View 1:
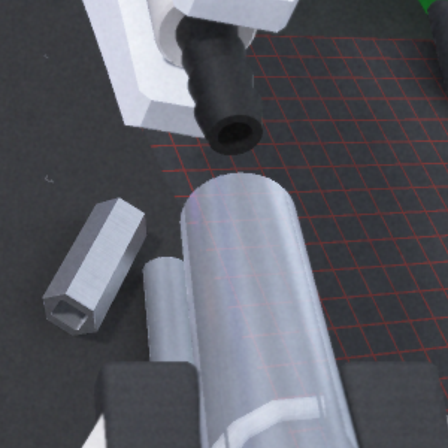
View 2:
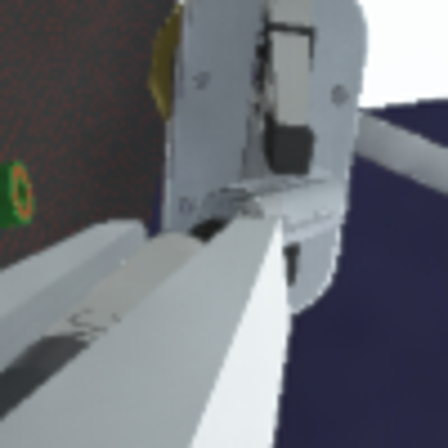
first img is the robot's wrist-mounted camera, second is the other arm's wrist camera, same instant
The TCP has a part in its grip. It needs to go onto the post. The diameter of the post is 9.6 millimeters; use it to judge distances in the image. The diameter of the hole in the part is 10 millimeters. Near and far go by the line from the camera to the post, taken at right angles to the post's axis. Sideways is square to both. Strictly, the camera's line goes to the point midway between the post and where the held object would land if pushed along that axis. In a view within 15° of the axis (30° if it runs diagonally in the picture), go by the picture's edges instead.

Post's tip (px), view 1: (235,135)
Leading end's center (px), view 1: (237,219)
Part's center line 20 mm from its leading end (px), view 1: (255,318)
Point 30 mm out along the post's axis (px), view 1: (281,303)
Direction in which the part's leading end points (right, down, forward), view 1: [0.11, -0.53, 0.84]
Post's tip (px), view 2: (220,237)
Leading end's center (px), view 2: (230,224)
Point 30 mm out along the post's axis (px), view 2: (259,196)
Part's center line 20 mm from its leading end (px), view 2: (271,212)
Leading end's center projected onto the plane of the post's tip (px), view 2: (209,246)
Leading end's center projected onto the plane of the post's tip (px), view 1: (218,145)
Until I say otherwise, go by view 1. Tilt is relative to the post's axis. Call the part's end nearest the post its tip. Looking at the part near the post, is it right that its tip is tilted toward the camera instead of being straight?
No
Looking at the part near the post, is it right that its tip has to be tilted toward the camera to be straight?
Yes
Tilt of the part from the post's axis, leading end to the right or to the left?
Right
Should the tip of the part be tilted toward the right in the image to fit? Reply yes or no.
no
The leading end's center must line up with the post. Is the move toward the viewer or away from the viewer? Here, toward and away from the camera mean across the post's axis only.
Toward
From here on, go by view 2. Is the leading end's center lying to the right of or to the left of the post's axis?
Left
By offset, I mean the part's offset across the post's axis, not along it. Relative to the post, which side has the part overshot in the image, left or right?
Left
